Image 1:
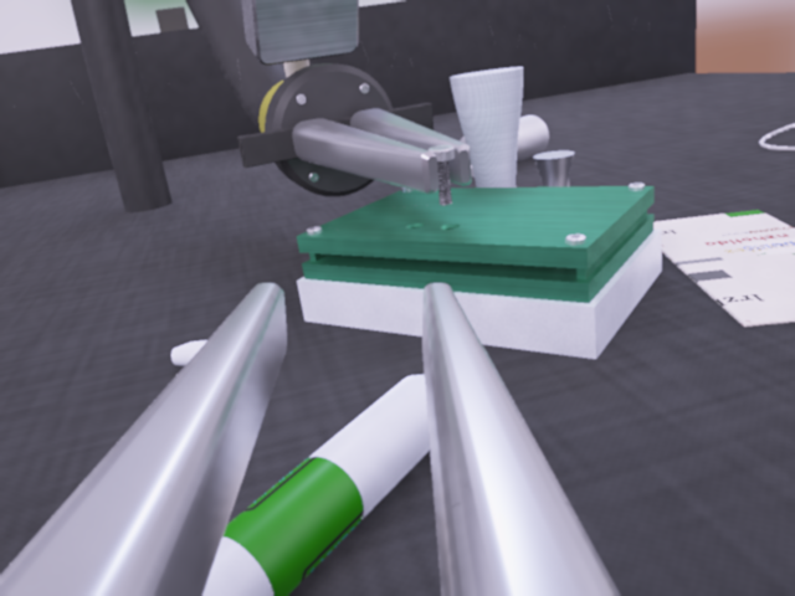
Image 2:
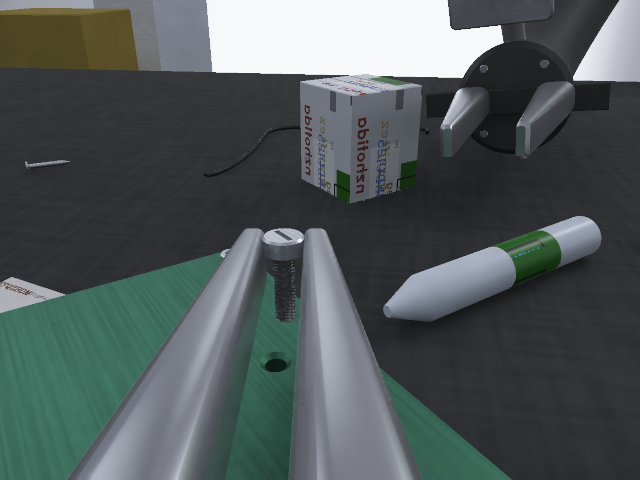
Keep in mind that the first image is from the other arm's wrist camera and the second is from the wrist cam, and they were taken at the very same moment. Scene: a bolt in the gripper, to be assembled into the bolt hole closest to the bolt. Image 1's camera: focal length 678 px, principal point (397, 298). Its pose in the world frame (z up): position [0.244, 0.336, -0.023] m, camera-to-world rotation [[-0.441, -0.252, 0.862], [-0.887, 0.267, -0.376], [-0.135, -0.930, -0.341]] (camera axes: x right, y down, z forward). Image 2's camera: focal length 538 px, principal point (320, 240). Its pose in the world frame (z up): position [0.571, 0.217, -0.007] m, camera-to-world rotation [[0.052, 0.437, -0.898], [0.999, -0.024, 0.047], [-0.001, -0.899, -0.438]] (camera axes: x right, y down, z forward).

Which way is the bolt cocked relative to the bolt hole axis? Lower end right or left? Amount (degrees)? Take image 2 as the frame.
0 degrees
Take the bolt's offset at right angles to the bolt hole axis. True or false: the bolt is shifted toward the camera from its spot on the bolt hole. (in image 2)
False
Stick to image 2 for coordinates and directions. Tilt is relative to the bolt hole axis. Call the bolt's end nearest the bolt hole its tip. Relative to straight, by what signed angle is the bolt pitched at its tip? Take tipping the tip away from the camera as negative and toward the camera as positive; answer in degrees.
+3°
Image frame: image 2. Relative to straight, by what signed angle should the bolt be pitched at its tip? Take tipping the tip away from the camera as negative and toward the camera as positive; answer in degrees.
-3°
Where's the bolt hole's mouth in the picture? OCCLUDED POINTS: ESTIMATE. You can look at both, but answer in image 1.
(450, 226)
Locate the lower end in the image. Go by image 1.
(445, 203)
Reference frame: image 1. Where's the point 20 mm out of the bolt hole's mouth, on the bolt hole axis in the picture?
(444, 175)
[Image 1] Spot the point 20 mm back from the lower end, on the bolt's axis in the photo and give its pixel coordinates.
(441, 150)
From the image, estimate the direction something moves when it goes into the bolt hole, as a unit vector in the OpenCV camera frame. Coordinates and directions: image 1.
[0.14, 0.93, 0.34]
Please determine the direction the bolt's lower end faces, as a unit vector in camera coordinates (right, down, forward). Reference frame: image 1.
[0.11, 0.91, 0.39]
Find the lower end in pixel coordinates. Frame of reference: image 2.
(285, 317)
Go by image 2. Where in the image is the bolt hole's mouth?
(275, 361)
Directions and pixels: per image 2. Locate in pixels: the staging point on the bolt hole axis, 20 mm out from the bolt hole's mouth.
(272, 289)
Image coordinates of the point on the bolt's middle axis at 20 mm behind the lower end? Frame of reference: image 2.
(283, 239)
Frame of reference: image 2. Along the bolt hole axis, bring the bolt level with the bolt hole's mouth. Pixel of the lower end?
(286, 352)
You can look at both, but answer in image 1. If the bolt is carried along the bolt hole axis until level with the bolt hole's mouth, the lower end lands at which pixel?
(448, 229)
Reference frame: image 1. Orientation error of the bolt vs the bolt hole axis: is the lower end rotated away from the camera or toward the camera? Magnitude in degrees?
Away, 3 degrees
